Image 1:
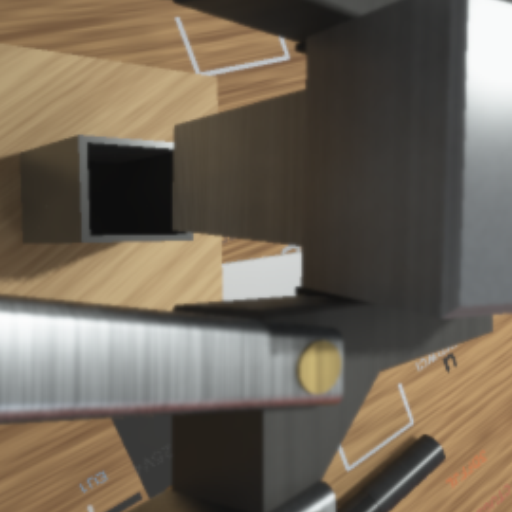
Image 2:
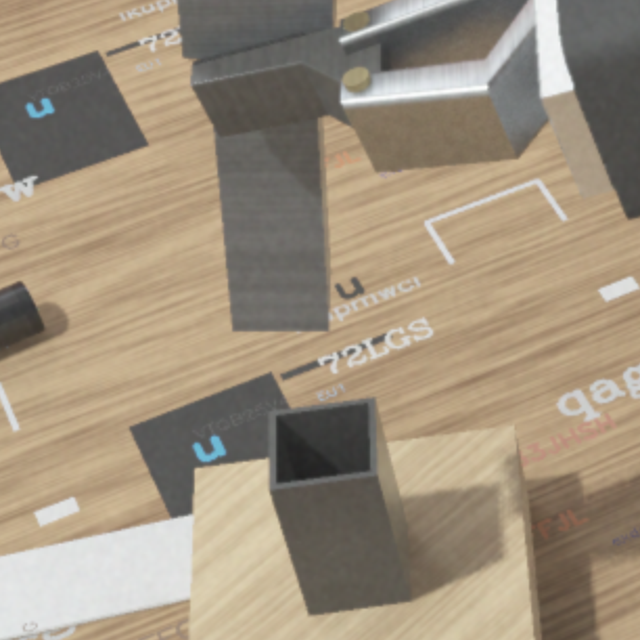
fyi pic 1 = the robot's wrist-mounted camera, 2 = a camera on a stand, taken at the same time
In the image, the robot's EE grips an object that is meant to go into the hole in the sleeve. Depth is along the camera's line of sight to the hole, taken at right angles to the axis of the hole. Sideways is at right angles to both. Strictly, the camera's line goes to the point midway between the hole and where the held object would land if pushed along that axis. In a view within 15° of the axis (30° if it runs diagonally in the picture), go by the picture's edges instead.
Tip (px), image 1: [228, 181]
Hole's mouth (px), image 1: [139, 190]
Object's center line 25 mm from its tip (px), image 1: [279, 178]
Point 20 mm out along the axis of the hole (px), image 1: [178, 185]
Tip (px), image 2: [282, 300]
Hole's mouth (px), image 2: [322, 442]
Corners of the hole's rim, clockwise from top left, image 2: [276, 415], [368, 402], [370, 471], [275, 484]
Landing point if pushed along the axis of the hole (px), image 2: [322, 441]
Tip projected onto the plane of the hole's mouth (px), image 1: [139, 192]
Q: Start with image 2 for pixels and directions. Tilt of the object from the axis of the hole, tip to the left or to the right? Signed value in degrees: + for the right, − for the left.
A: -9
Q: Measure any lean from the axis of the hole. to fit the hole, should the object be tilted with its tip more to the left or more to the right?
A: right
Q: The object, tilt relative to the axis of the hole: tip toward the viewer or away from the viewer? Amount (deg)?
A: 1 deg toward
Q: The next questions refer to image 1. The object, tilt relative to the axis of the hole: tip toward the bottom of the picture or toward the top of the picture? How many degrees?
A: 1 deg up
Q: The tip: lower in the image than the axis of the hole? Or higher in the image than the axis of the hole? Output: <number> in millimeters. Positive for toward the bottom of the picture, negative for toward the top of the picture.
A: 0
